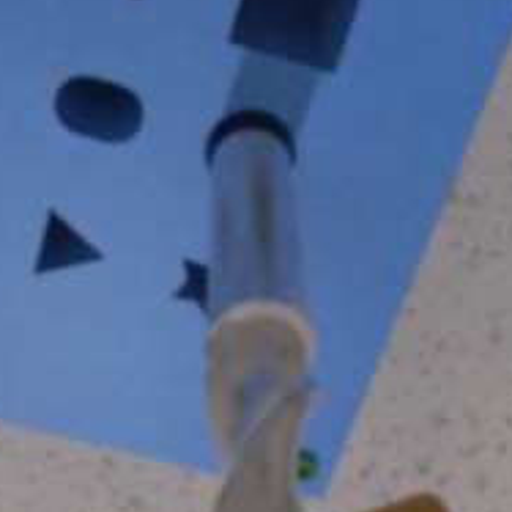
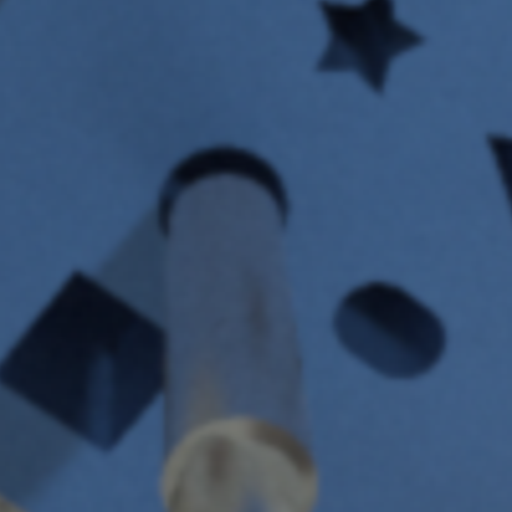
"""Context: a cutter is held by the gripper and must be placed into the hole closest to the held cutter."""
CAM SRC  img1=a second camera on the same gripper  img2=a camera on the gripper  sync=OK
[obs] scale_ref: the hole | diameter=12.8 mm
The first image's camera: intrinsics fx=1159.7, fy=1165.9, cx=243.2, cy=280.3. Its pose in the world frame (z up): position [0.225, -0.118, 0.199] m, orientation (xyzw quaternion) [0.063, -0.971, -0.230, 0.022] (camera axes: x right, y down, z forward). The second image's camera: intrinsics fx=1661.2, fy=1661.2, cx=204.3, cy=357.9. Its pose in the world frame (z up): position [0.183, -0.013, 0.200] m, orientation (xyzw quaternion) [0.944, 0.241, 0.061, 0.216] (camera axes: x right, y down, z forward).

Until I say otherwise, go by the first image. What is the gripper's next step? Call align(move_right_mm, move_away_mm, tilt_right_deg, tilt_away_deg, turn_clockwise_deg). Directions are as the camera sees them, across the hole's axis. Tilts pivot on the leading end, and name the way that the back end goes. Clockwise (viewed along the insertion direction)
align(0.0, -0.1, 0, 0, 0)
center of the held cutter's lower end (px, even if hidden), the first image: (251, 165)
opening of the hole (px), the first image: (250, 153)
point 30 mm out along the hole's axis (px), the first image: (255, 244)
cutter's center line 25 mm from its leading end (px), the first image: (255, 243)
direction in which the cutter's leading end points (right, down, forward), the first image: [-0.01, -0.45, 0.89]
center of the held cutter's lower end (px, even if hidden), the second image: (224, 224)
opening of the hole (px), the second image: (223, 208)
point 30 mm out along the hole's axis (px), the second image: (230, 339)
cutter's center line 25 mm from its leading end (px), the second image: (231, 335)
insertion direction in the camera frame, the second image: [-0.01, -0.44, 0.90]
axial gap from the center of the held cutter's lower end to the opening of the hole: 4.5 mm
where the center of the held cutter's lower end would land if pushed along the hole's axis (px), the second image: (223, 207)
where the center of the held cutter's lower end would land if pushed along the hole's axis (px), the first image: (250, 153)
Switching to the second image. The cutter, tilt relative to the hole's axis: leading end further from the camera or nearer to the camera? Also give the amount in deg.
0°
